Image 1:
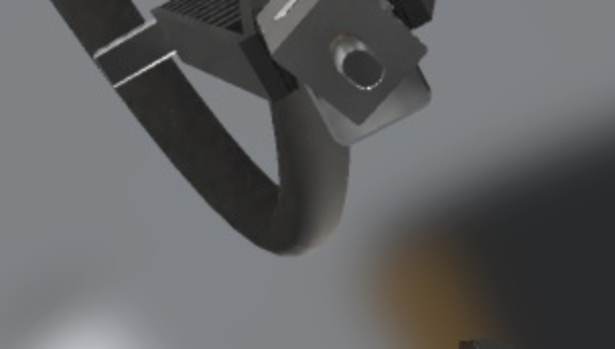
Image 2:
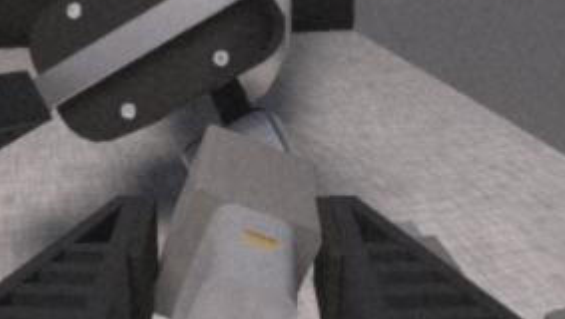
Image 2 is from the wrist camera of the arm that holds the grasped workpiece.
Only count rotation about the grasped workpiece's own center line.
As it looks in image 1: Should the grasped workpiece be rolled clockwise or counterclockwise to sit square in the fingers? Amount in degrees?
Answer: clockwise, 20.8°
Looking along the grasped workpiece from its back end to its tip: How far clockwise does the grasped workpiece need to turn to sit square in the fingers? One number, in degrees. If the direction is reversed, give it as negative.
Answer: -20.8
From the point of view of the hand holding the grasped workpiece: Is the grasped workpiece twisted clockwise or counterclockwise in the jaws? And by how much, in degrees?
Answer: clockwise, 20.8°
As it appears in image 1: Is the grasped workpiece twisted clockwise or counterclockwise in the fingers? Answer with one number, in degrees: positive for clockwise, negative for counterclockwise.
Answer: -20.8
